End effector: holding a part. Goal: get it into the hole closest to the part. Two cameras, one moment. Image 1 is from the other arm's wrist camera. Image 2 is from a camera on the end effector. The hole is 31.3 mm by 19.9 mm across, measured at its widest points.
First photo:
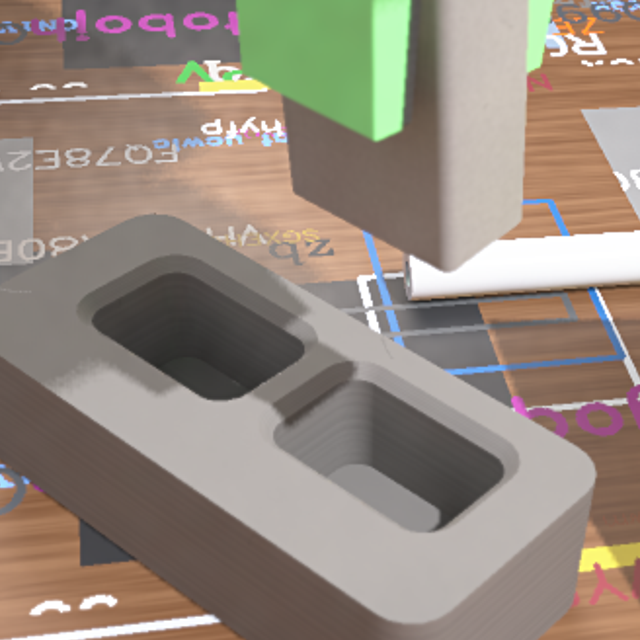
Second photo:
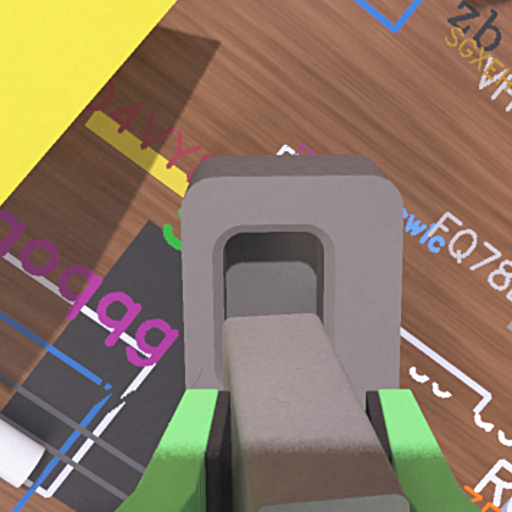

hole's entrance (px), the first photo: (388, 441)
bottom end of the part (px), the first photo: (406, 204)
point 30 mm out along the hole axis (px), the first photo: (392, 263)
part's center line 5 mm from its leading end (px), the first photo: (404, 168)
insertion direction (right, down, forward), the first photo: [-0.07, 0.68, 0.73]
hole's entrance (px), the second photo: (274, 311)
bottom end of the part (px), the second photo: (272, 397)
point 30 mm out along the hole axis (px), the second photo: (280, 377)
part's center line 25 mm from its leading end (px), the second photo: (296, 492)
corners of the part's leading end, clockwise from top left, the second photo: (221, 317), (320, 312), (319, 472), (224, 480)
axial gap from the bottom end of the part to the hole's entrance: 38.1 mm
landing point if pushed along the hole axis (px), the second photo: (266, 308)
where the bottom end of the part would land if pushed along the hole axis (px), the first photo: (398, 438)

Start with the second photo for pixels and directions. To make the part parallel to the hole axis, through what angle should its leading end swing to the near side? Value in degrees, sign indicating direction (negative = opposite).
-1

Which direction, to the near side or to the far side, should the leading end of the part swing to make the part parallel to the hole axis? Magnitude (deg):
far side, 1 degree

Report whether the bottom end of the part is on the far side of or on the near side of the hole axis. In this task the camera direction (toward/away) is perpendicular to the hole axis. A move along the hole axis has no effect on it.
near side

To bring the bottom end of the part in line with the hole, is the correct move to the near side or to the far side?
far side

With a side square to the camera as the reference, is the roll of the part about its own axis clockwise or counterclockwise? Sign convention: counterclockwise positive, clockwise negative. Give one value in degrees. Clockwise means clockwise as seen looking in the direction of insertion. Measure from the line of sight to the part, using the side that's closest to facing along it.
-13

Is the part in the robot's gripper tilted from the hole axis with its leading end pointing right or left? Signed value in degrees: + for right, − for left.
-5

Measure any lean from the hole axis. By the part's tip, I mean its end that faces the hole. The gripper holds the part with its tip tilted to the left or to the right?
The tip is tilted to the left.

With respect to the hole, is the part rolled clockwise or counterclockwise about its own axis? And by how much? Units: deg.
0 degrees

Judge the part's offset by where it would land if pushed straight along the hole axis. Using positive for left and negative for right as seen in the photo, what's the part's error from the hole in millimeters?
+1.5 mm

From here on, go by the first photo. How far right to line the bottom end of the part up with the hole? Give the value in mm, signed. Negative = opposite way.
-1.5

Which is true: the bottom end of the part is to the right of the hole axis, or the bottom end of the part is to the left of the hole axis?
right
